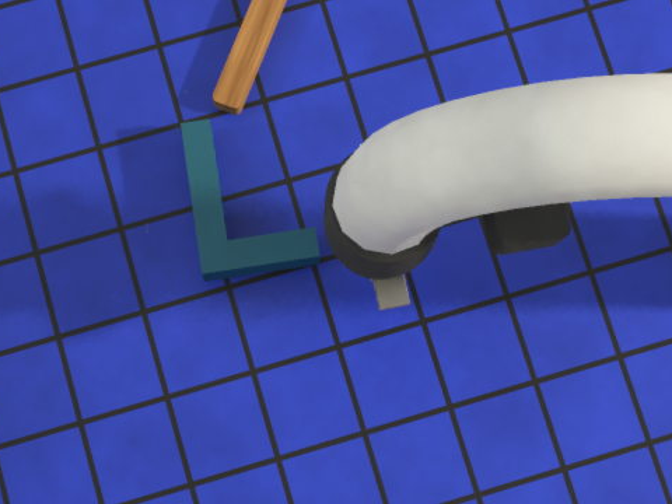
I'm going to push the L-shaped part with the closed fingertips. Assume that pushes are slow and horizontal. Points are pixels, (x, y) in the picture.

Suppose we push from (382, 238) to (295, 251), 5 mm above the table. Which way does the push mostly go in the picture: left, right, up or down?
left

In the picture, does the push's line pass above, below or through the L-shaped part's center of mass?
Below it

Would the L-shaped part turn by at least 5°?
Yes.
